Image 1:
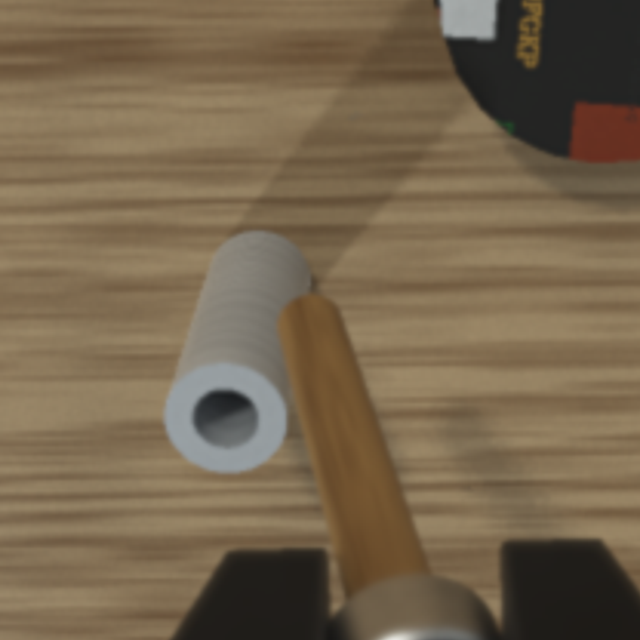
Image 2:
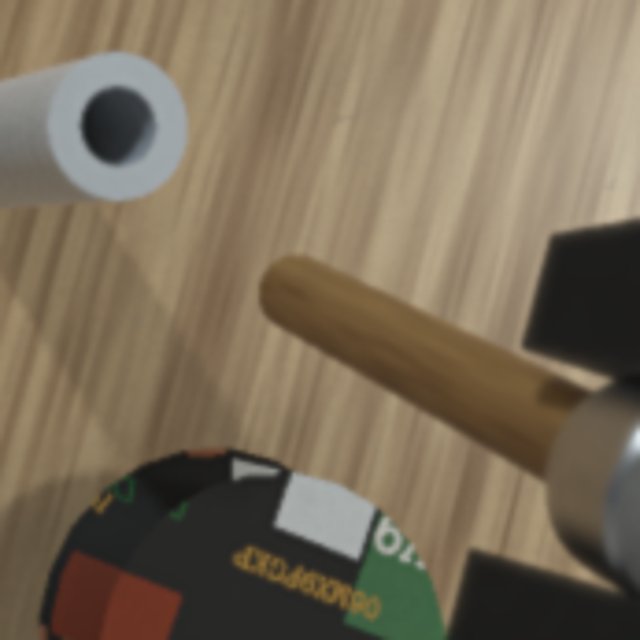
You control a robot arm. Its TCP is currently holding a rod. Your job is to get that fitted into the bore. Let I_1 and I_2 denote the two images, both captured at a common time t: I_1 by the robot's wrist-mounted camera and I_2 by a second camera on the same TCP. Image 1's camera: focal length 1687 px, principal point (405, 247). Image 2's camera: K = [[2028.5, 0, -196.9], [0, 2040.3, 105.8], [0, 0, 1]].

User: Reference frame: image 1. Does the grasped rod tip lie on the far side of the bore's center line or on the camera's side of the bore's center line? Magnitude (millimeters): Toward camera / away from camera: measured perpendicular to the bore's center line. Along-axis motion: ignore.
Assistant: Camera's side, 19 mm

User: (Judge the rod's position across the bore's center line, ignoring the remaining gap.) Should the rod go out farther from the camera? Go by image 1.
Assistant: Yes

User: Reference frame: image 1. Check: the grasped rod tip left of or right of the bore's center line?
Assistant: Right

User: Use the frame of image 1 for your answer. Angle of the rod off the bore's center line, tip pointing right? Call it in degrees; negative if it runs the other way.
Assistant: -11

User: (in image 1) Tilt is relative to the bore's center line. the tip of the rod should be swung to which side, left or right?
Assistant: right

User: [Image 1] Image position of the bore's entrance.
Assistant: (225, 418)

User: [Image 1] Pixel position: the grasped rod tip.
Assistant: (309, 324)

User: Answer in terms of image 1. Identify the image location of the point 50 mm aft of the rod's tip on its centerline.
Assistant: (390, 593)

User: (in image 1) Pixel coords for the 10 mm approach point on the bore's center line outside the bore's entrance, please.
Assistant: (215, 461)

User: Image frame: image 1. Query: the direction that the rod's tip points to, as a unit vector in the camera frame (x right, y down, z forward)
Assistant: [-0.18, -0.37, 0.91]

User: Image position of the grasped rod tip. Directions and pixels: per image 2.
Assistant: (294, 292)

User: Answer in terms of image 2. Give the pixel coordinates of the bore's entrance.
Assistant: (118, 126)

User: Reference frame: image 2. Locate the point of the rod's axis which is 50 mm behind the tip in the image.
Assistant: (581, 443)

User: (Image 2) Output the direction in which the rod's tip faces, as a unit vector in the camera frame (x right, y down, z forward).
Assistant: [-0.14, -0.11, 0.98]

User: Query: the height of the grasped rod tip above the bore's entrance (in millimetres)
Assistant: 11 mm

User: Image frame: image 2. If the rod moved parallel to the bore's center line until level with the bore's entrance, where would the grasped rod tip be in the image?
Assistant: (244, 289)

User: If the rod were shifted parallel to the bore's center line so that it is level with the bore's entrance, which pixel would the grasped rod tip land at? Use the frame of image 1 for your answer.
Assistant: (316, 283)
